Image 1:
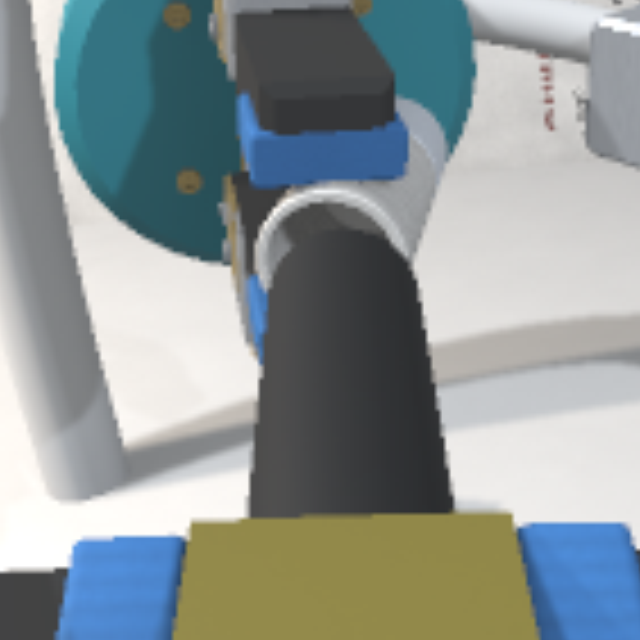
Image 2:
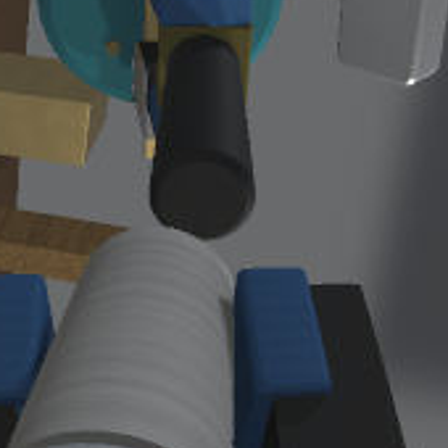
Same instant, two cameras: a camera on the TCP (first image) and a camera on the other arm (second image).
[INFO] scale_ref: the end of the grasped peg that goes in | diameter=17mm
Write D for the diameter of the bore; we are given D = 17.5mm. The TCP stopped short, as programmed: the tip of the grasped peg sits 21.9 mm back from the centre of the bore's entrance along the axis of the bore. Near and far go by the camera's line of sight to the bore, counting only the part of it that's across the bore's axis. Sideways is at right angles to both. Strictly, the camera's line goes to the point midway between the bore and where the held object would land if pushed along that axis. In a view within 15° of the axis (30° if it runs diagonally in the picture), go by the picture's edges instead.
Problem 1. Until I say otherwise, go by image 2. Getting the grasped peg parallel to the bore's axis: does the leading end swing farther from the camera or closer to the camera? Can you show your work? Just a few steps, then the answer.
Leading end at (201, 201)
50 mm back along its center line: (203, 84)
If it were straight, that would be at (211, 122)
The difference has a component of 37.2 px closer to the camera
At about 4.37 px/mm, that's 37.2 / 4.37 = 8.5 mm
Its back end leans asin(8.5 / 50) = 10° that way, so its leading end points farther from the camera
Answer: Closer
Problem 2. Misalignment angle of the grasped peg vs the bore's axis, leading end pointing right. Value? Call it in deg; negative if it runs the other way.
+3
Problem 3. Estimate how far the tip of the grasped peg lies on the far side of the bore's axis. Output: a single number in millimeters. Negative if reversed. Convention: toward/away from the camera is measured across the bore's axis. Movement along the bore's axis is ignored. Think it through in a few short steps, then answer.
Image 2: leading end at (201, 201), bore at (157, 297)
Image 1: leading end at (343, 292), bore at (330, 263)
Let g be the gap along the axis, d the offset away from image 2's camera, and s the offset to the right in image 2
s ≈ 4.0 mm
In image 2 it looks 16.1 mm out along the axis: 0.49 g - 0.87 d + 0.04 s = 16.1
In image 1 it looks 2.3 mm out along the axis: 0.38 g + 0.5 d - 0.78 s = 2.3
Solving: g = 22.0 mm, d = -5.9 mm
Answer: -5.9
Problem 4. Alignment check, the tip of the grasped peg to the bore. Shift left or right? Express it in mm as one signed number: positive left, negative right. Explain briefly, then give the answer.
Leading end at (201, 201), bore at (157, 297)
Gap along the axis ≈ 21.9 mm
Pushed straight in, it lands at (194, 262)
Its miss has a component of 30.9 px right
Scale that way ≈ 7.74 px/mm
Offset = 30.9 / 7.74 = 4.0 mm
Answer: +4.0
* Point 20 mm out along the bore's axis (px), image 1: (301, 320)
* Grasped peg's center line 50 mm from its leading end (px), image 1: (352, 549)
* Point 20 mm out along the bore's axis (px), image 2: (170, 236)
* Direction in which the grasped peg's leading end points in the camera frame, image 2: [-0.09, 0.65, -0.75]
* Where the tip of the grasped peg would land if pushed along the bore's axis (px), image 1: (371, 232)
